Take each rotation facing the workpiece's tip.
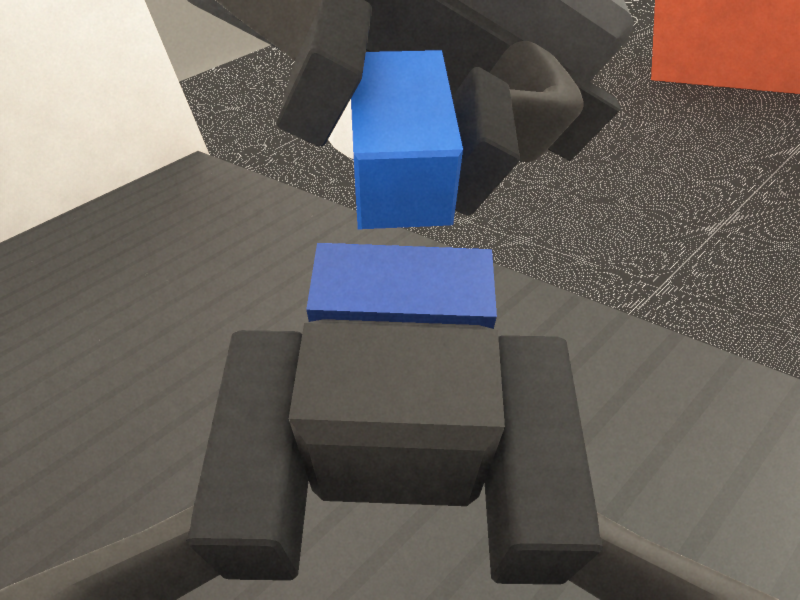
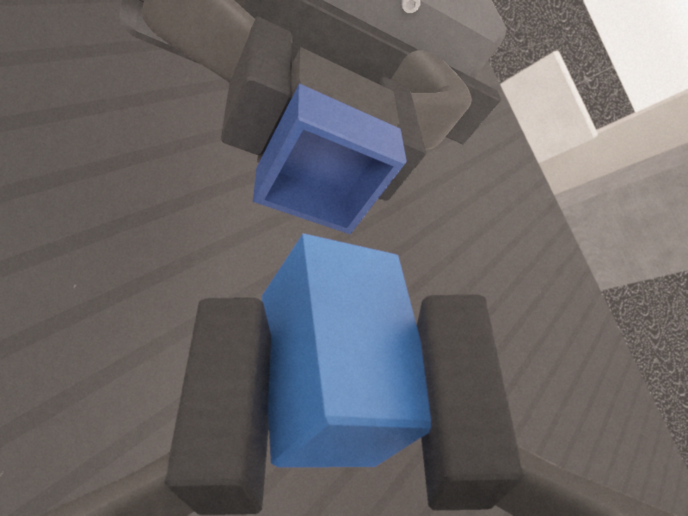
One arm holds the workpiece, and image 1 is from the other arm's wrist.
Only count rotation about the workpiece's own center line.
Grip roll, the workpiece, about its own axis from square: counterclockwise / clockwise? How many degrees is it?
Counterclockwise, 28 degrees
